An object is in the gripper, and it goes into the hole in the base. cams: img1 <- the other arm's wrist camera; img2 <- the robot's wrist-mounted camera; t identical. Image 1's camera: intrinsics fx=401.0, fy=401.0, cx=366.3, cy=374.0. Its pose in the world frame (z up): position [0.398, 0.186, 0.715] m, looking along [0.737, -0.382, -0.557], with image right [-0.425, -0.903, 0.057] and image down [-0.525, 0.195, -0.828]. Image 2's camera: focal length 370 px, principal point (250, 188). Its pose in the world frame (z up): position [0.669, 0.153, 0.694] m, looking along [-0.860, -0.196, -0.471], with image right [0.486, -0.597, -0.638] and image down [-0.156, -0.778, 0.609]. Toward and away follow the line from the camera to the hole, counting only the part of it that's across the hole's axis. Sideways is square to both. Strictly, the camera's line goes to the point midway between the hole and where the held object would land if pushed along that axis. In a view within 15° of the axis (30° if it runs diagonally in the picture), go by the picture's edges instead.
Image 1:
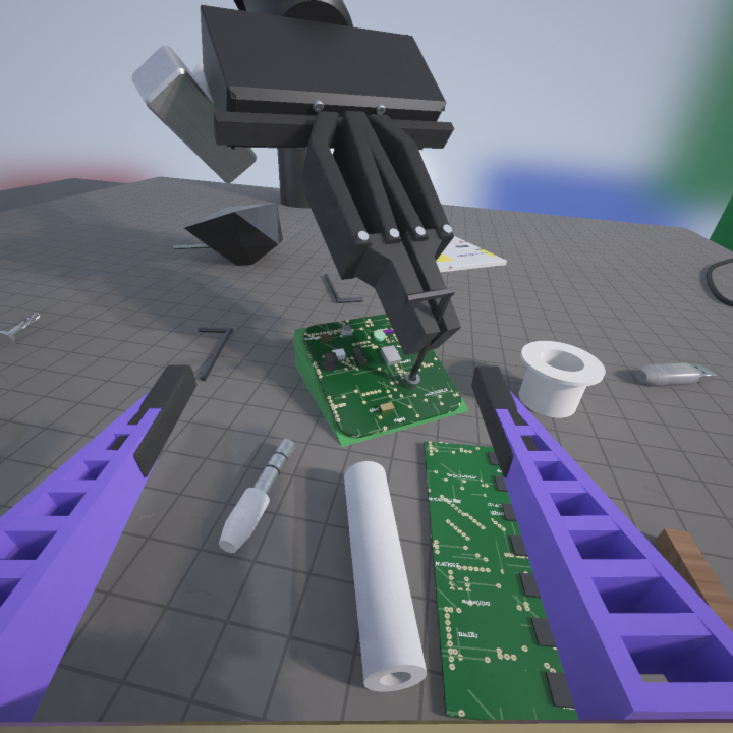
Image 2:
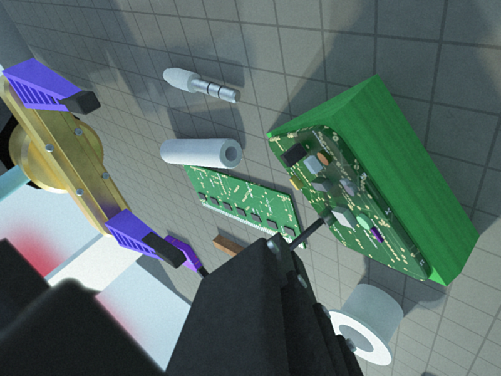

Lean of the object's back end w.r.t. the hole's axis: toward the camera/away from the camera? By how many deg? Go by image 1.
Away, 1 degree
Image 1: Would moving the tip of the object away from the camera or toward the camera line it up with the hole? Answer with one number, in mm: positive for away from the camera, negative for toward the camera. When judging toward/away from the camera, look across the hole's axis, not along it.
0.5
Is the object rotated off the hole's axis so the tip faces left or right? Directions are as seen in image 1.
Right
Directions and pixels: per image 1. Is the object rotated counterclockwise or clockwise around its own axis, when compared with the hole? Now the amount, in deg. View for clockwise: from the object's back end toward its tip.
Unclear from this view: probably between 3 degrees clockwise and 31 degrees counterclockwise. A closer look or another angle would help.
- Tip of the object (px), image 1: (411, 377)
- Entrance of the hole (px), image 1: (412, 377)
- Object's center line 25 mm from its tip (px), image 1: (426, 344)
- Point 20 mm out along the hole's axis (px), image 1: (425, 352)
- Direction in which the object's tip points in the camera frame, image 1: [-0.18, 0.61, 0.77]
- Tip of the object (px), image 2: (321, 220)
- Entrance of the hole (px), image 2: (322, 221)
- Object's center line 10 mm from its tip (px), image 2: (305, 234)
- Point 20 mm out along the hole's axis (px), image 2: (290, 249)
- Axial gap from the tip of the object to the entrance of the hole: 0.2 mm
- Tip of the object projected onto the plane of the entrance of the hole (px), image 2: (322, 220)
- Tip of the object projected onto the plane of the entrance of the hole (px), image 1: (411, 377)
